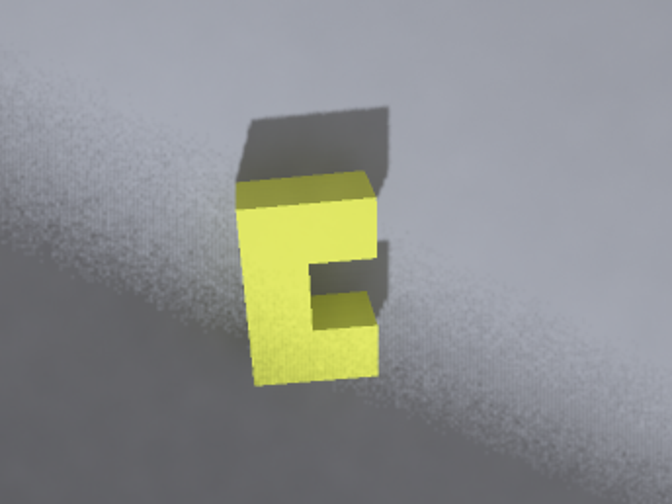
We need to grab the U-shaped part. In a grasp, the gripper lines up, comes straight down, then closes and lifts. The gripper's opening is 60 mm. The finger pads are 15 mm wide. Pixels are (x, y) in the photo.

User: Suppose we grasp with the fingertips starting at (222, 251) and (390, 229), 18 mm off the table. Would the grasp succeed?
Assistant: Yes
